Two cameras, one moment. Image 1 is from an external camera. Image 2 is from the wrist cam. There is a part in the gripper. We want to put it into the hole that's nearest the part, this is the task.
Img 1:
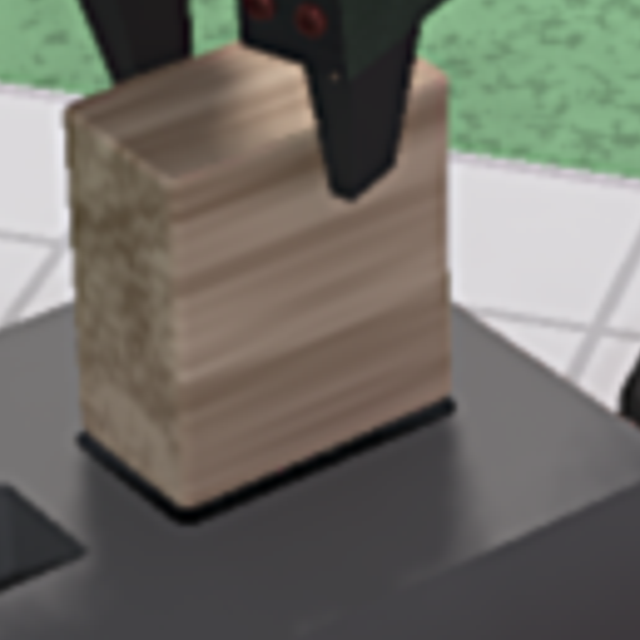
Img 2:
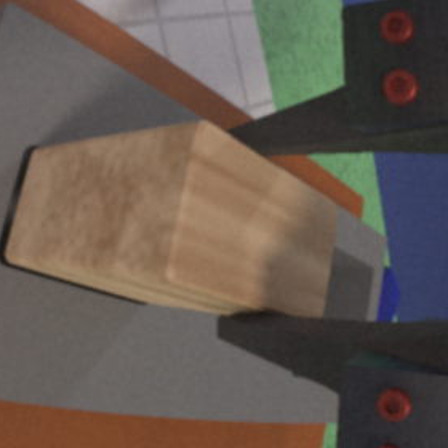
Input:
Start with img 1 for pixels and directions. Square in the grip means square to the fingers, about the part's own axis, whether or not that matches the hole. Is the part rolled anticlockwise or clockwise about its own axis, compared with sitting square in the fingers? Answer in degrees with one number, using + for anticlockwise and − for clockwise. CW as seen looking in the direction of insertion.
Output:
-17
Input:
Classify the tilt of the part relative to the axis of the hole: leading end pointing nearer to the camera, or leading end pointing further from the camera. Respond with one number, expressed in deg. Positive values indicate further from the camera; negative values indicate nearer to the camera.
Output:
0
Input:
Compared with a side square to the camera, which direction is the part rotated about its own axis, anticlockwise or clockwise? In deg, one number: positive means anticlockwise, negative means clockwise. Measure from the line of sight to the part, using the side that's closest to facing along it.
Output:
+35
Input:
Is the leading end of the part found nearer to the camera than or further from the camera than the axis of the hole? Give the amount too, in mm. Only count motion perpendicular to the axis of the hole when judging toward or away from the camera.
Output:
0 mm
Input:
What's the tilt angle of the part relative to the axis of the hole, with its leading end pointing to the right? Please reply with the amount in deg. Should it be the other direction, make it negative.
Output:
0
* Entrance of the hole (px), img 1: (267, 423)
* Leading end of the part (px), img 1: (267, 411)
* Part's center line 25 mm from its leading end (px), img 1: (262, 261)
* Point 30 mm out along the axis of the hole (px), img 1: (261, 242)
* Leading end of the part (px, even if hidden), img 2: (97, 231)
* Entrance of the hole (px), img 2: (92, 231)
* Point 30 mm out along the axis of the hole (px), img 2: (177, 234)
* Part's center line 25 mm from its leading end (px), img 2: (167, 233)
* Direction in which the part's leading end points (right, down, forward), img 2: [-0.73, 0.02, 0.69]
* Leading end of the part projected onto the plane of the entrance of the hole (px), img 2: (92, 231)
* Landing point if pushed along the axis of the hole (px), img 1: (267, 423)
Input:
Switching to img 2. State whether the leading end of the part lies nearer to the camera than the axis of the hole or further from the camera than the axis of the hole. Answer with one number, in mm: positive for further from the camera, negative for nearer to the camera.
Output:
0
